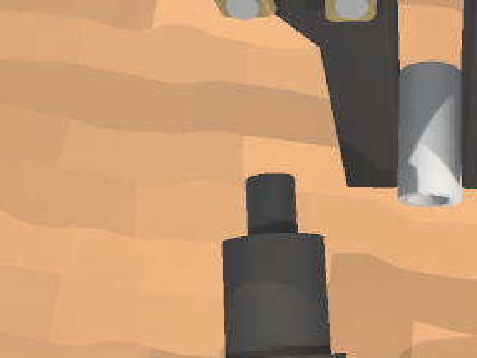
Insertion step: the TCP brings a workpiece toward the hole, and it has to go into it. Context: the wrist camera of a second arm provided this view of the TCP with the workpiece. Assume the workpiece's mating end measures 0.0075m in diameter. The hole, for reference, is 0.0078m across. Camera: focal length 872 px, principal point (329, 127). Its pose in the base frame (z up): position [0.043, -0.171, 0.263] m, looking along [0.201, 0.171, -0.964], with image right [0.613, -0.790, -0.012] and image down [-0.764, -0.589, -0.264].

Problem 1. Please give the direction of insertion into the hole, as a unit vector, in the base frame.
[0.81, 0.58, -0.05]

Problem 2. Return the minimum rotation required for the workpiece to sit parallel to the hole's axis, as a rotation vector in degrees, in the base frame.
[-2, 2, -6]

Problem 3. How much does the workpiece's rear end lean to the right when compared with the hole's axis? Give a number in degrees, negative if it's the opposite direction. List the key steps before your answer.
Tip at (270, 178)
20 mm back along its center line: (276, 312)
If it were straight, that would be at (261, 311)
The difference has a component of 14.3 px to the right
At about 6.86 px/mm, that's 14.3 / 6.86 = 2.1 mm
Its rear end leans asin(2.1 / 20) = 6° that way, so its tip points to the left
Answer: 6

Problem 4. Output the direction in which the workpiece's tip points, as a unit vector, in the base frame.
[0.75, 0.66, 0.01]

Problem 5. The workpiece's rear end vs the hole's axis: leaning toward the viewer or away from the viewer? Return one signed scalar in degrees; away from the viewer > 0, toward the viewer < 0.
3

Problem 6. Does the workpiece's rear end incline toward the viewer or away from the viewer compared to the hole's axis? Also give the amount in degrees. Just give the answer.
3° away

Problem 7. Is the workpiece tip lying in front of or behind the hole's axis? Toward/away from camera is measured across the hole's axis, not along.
in front

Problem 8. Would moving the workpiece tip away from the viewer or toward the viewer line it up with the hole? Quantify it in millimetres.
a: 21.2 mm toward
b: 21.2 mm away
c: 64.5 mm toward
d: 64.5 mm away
b

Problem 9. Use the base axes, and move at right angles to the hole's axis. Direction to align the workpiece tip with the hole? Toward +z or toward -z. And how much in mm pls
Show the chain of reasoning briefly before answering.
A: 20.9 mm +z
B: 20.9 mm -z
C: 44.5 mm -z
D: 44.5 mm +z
Move to the right ≈ 26.0 mm, along [0.58, -0.81, 0.01]
Move away from the viewer ≈ 21.2 mm, along [-0.03, -0.04, -1.00]
z: 26.0 × 0.01 + 21.2 × -1.0 = -20.9 mm
Answer: B
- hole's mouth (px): (429, 200)
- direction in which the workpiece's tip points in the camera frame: [-0.06, -0.96, 0.26]
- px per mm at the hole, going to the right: 5.7
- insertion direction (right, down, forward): [0.04, -0.95, 0.31]
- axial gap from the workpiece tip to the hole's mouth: 2.5 mm
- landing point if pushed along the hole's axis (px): (271, 162)
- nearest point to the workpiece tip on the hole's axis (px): (429, 214)
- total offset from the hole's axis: 33.6 mm
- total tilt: 7°
